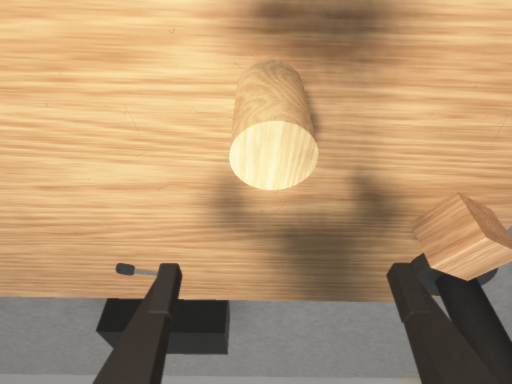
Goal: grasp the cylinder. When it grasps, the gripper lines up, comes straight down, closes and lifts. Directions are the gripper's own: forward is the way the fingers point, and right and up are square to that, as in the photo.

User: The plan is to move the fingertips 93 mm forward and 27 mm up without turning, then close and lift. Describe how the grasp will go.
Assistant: A finger catches its edge, and pushes it aside.

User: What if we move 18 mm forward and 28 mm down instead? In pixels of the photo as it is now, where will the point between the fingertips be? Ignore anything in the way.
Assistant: (278, 264)

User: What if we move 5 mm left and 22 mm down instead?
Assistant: (269, 294)

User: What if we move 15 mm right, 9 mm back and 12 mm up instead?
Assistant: (335, 275)

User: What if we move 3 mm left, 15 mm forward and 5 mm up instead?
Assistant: (274, 228)

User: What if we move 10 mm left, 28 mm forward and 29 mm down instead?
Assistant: (257, 248)

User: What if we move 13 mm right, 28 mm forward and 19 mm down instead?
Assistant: (304, 237)

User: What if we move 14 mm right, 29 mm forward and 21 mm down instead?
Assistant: (306, 237)

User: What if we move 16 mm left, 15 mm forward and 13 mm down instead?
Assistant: (243, 253)
